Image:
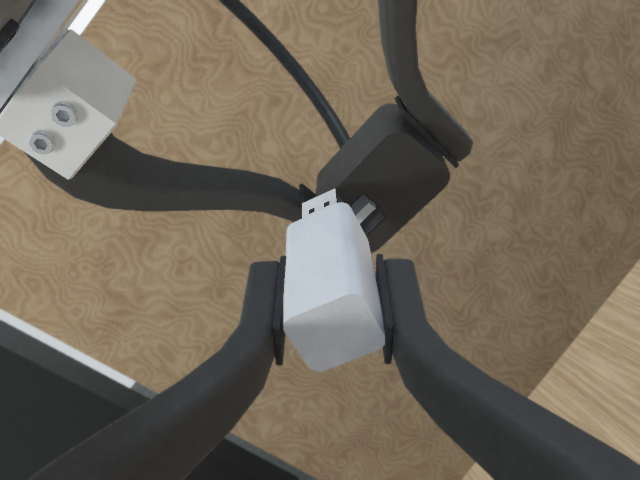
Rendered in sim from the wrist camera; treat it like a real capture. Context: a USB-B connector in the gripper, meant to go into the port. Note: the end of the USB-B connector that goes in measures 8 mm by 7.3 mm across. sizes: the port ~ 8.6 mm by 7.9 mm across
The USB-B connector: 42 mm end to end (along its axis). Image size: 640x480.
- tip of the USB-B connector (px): (325, 208)
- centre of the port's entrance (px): (362, 216)
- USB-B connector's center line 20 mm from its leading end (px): (329, 257)
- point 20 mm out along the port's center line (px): (368, 267)
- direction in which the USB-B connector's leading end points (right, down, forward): [-0.03, -0.51, 0.86]
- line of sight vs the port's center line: 31°
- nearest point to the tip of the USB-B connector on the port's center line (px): (363, 222)
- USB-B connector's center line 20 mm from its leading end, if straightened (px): (326, 260)
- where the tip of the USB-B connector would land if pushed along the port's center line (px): (325, 202)
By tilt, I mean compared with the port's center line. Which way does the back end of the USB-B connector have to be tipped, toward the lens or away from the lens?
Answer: Away from the lens
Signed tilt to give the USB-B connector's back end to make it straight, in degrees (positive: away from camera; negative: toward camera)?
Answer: +2°
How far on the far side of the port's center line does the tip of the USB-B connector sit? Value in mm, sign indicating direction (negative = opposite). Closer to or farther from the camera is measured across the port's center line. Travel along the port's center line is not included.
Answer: -4.3
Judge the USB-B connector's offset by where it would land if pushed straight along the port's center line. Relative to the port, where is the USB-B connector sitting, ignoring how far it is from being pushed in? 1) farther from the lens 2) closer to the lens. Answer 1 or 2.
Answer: 2
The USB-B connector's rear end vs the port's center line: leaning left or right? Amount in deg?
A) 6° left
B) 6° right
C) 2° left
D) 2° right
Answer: D
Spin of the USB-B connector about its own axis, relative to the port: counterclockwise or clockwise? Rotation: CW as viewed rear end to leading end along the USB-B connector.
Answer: clockwise
